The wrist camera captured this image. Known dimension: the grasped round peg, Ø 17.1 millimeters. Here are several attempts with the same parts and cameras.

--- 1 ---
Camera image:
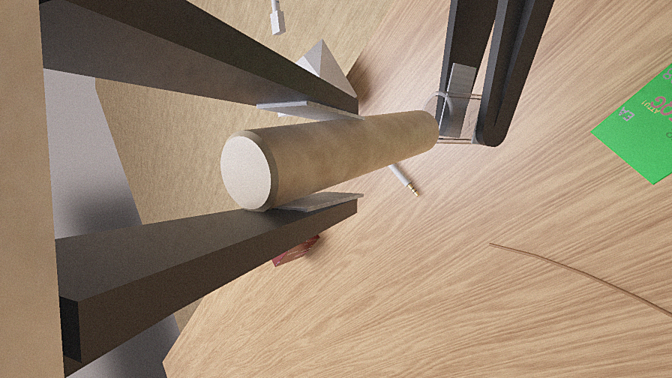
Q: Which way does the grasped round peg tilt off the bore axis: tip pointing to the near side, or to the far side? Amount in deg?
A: far side, 34 degrees

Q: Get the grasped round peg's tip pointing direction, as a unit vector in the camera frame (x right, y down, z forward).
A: [0.58, -0.22, 0.78]

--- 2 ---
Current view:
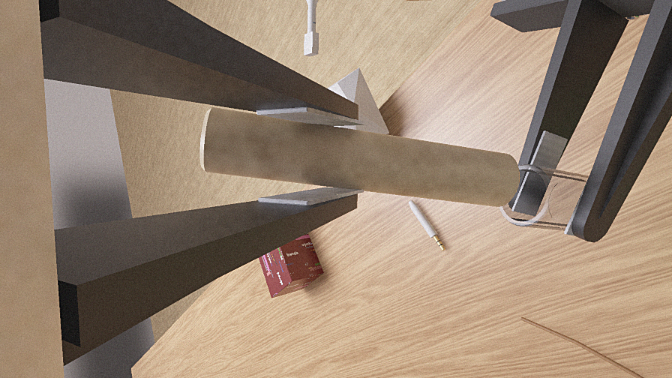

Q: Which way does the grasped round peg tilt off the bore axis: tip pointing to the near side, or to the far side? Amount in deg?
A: near side, 9 degrees

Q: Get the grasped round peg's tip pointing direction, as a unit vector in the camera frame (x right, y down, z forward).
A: [0.97, 0.12, 0.21]

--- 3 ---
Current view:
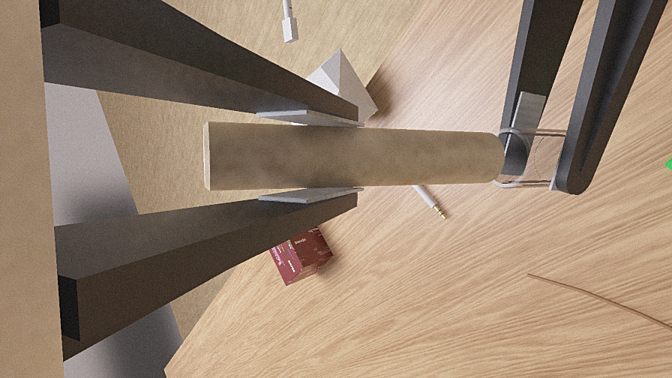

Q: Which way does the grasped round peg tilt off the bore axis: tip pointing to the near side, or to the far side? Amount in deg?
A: 0 degrees

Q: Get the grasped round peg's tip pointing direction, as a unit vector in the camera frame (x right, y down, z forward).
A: [0.93, -0.03, 0.36]

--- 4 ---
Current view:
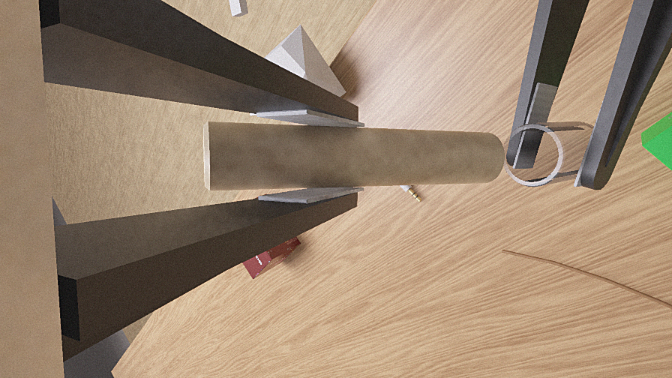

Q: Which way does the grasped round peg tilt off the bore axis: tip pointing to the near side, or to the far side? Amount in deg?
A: near side, 9 degrees

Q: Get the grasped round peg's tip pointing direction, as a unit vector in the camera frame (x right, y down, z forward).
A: [0.93, -0.03, 0.36]
